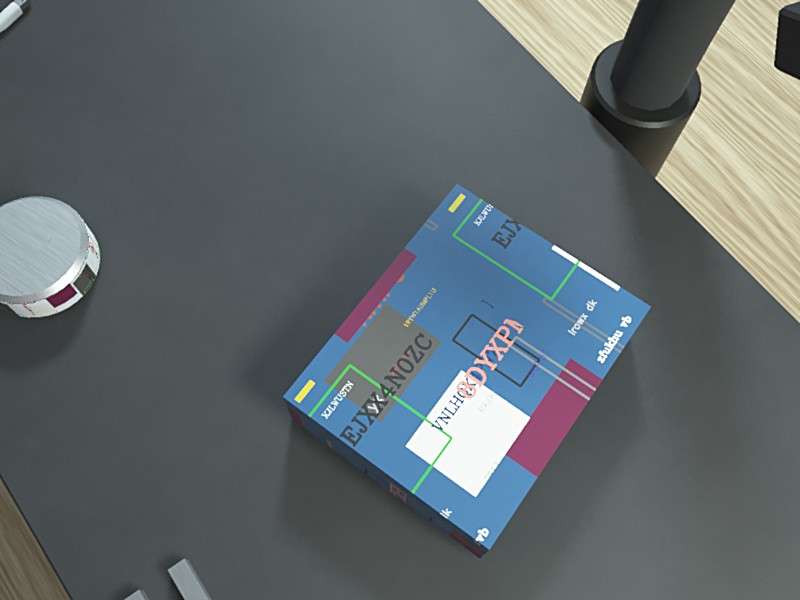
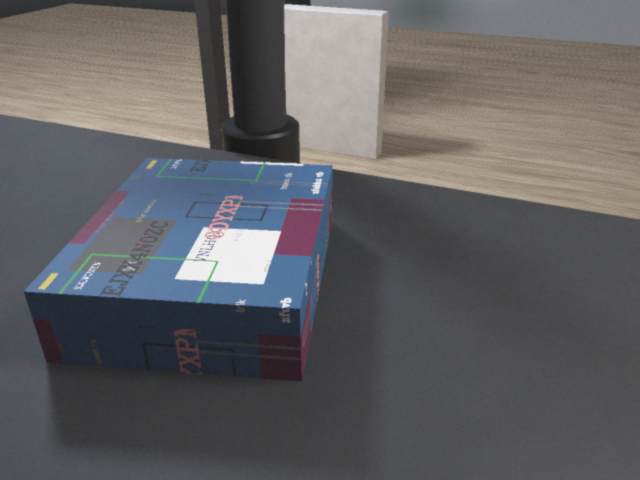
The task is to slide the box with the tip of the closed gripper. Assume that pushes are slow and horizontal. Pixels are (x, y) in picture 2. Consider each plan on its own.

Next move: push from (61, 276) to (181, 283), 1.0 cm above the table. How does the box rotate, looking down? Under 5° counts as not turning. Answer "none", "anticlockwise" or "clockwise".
anticlockwise

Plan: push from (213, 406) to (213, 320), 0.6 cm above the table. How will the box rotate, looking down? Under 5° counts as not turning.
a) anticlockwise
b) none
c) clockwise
b

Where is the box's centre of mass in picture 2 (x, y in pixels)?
(210, 249)

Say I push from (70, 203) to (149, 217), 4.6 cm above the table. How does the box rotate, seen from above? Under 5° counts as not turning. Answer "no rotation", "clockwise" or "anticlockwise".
no rotation

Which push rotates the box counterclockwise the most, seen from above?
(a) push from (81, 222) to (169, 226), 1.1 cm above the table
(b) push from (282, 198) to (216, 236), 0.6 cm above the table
(b)

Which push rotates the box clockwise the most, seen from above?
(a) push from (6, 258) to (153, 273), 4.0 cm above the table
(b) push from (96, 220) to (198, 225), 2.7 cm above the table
(b)

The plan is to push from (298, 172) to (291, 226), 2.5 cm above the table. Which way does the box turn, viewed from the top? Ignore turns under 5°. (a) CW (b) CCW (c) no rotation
a
